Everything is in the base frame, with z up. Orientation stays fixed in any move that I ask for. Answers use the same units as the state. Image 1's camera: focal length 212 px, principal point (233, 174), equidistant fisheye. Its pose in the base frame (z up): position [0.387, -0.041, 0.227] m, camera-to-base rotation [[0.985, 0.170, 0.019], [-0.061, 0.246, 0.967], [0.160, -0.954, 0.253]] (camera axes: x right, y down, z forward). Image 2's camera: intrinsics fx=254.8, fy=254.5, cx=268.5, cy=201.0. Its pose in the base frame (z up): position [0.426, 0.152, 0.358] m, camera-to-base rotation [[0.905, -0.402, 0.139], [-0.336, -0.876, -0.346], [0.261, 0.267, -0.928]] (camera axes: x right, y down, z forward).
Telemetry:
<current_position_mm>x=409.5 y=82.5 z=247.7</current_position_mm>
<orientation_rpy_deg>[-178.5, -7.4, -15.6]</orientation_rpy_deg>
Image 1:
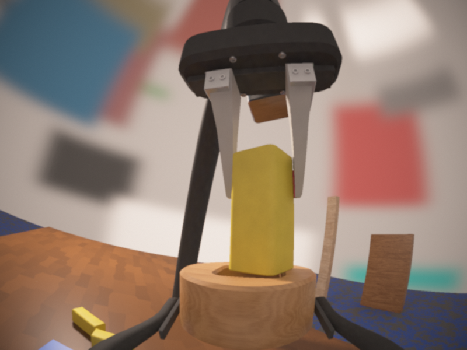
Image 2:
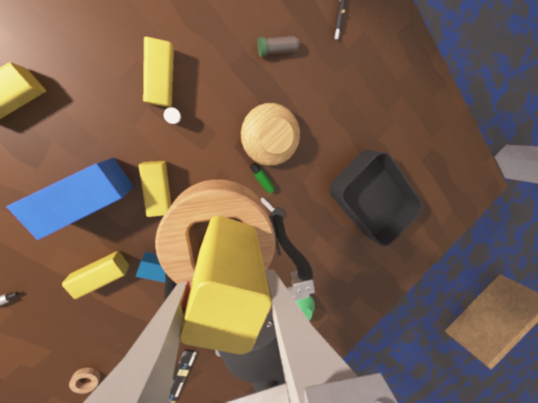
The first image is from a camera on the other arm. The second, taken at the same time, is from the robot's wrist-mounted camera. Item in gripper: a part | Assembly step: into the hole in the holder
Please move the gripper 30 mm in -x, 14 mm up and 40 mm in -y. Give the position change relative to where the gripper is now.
x=-30.0 y=-40.0 z=14.0
